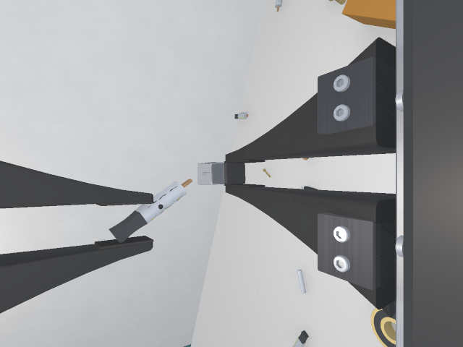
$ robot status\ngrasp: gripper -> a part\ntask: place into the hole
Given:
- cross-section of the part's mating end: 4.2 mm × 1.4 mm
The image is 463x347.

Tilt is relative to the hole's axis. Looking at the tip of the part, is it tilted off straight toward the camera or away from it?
Toward
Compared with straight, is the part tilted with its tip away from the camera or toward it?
It's tilted with its tip toward the camera.
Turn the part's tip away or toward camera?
away
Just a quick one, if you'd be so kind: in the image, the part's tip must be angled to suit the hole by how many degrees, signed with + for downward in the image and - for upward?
+33.7°
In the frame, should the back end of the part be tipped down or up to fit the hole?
up
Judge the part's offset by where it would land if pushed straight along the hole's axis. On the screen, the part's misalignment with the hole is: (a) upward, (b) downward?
(b) downward
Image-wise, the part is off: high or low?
Low
